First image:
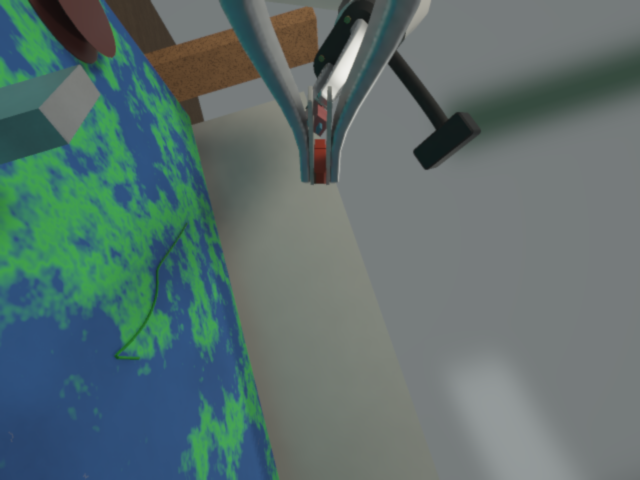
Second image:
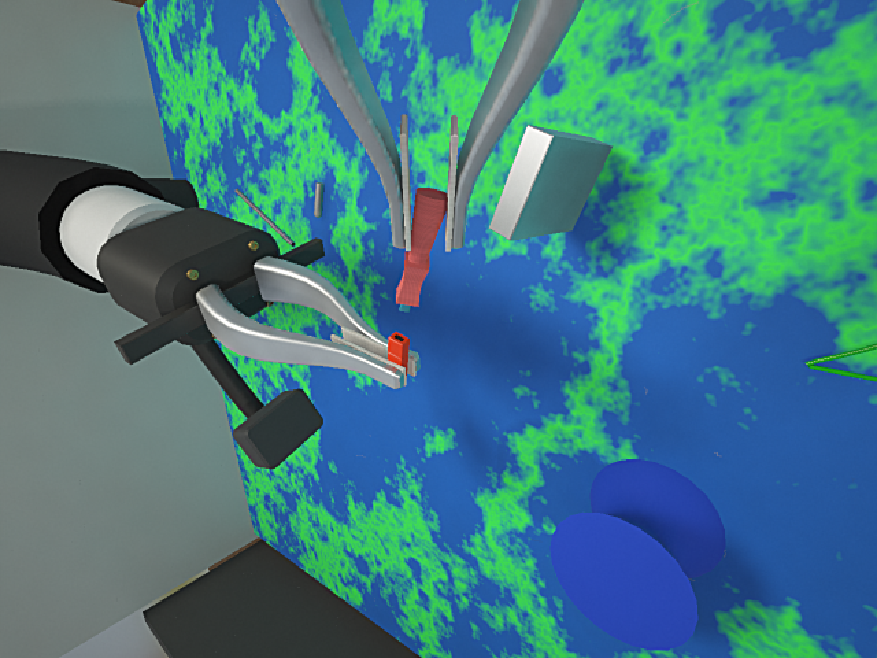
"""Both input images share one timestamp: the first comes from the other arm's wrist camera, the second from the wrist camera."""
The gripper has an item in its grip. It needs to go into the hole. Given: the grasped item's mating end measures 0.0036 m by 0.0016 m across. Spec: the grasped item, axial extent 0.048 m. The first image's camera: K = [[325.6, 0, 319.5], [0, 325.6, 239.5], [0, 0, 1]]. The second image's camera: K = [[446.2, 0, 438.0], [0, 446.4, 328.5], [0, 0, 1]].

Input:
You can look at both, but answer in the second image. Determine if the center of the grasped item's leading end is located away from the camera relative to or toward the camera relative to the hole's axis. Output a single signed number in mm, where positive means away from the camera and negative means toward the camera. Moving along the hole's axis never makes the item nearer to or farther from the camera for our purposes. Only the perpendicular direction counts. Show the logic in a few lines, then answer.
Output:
The second image: tip at [404, 310], hole at [399, 338]
The first image: tip at [318, 131], hole at [319, 145]
Let g be the gap along the axis, d the offset away from the second image's camera, and s the offset to the right in the second image
s ≈ 1.3 mm
In the second image it looks 10.2 mm out along the axis: 0.73 g + 0.69 d = 10.2
In the first image it looks -0.6 mm across the axis (right is positive): -0.82 d - 0.57 s = -0.6
Solving: g = 14.1 mm, d = -0.2 mm
So: -0.2
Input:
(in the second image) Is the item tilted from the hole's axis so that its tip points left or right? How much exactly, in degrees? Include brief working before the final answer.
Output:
Tip at [404, 310]
30 mm back along its center line: [421, 244]
If it were straight, that would be at [409, 237]
The difference has a component of 12.1 px right
At about 3.16 px/mm, that's 12.1 / 3.16 = 3.8 mm
Its tail end leans asin(3.8 / 30) = 7° that way, so its tip points left
So: Left, 7°
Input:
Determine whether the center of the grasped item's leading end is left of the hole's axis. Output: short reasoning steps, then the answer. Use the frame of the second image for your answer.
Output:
Tip at [404, 310], hole at [399, 338]
Gap along the axis ≈ 14.3 mm
Pushed straight in, it lands at [402, 338]
Its miss has a component of 3.4 px right
Scale that way ≈ 2.61 px/mm
Offset = 3.4 / 2.61 = 1.3 mm
So: No
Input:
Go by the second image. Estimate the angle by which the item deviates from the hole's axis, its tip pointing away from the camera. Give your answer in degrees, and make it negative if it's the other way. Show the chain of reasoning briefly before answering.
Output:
Tip at [404, 310]
30 mm back along its center line: [421, 244]
If it were straight, that would be at [409, 237]
The difference has a component of 4.7 px toward the camera
At about 1.66 px/mm, that's 4.7 / 1.66 = 2.8 mm
Its tail end leans asin(2.8 / 30) = 5° that way, so its tip points away from the camera
So: 5
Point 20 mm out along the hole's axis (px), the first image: [319, 122]
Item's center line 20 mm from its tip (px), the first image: [319, 116]
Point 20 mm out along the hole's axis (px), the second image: [401, 297]
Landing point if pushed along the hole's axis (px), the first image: [318, 147]
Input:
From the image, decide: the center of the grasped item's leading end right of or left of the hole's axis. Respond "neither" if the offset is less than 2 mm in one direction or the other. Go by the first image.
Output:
neither
